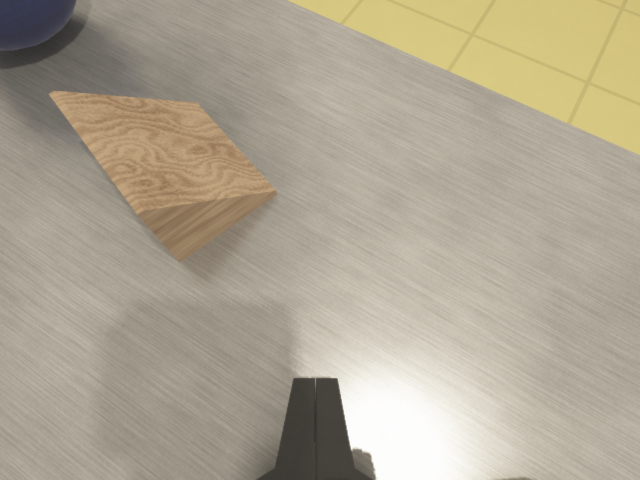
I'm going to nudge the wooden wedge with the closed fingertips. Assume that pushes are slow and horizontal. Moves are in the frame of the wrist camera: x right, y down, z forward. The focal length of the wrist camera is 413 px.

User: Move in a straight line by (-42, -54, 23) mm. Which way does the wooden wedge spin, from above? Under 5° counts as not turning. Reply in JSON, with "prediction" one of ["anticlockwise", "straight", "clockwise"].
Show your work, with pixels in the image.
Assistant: The push goes from (315, 394) to (196, 216).
In the image, it goes mostly up.
The center of mass is at (164, 168). Projected to the push's height, it's at (170, 178).
The push's line passes through the center of mass.
Pushing up, through the center of mass, slides it with almost no turn.
Answer: {"prediction": "straight"}

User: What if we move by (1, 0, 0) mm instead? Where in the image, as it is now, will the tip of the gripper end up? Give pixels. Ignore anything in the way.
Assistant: (318, 394)

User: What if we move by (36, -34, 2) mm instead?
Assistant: (435, 280)

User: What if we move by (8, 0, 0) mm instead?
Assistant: (341, 394)
